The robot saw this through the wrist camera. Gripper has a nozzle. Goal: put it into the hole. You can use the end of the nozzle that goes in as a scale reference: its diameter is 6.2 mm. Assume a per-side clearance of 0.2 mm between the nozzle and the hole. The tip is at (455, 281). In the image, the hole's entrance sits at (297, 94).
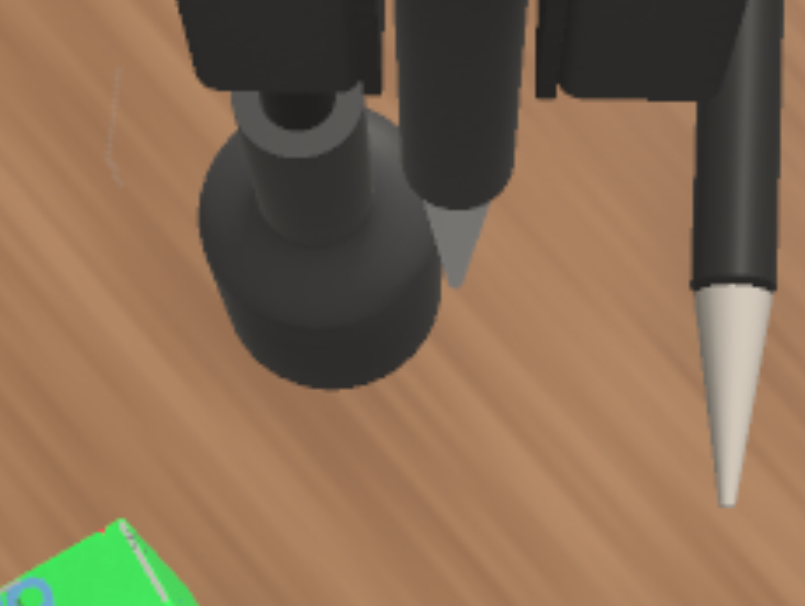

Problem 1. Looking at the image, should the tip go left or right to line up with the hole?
left
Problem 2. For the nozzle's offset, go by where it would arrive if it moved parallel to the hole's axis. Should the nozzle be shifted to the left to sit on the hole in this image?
Yes
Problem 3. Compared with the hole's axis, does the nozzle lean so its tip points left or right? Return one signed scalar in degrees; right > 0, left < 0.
0
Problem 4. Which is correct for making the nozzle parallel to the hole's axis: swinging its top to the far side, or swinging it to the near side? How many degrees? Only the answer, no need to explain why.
near side, 4°
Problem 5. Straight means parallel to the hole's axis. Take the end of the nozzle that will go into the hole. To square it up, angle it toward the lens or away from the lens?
Away from the lens
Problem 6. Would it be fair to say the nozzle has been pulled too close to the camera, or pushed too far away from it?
pulled
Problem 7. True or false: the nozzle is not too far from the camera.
True
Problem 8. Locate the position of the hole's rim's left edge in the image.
(259, 98)
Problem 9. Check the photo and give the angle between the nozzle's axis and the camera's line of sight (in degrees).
22°
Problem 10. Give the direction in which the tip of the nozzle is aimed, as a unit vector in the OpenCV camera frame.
[-0.02, 0.24, 0.97]
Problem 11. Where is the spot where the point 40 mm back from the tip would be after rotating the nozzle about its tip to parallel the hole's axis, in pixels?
(460, 81)
